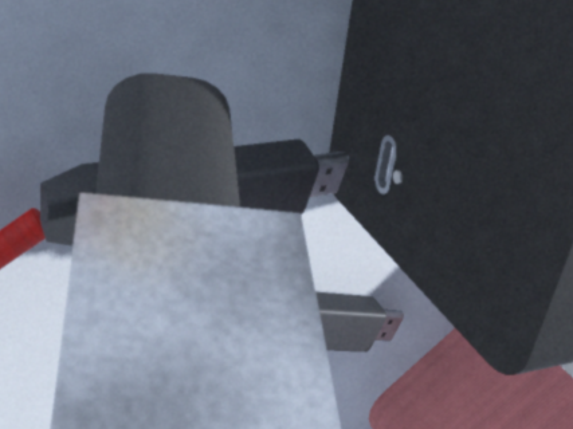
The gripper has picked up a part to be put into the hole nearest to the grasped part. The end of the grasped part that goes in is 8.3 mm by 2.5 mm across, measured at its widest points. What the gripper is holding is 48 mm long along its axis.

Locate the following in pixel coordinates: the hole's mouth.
[385, 165]
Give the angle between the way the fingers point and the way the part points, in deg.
71
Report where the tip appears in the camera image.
[340, 172]
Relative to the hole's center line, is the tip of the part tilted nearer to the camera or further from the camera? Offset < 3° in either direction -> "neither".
Further
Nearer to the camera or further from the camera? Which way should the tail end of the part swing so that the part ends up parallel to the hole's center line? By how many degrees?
4° further
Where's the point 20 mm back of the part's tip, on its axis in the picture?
[227, 187]
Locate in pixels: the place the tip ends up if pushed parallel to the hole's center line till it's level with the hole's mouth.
[387, 166]
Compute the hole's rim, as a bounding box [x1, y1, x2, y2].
[378, 140, 393, 188]
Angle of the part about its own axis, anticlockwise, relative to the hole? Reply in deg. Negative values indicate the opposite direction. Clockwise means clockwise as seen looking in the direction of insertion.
-13
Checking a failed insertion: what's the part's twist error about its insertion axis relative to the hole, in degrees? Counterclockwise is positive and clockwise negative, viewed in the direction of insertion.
-13°
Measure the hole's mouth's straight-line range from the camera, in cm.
12.8 cm
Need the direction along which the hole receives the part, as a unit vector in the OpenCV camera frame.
[0.96, -0.13, 0.25]
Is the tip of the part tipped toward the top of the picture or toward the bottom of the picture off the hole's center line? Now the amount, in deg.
0°
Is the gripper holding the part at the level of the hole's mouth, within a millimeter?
No
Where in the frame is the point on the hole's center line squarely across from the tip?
[338, 170]
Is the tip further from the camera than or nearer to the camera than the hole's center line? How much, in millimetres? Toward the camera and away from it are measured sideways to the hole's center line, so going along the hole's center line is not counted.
1 mm nearer
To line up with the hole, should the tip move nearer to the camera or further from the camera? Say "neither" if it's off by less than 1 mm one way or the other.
neither
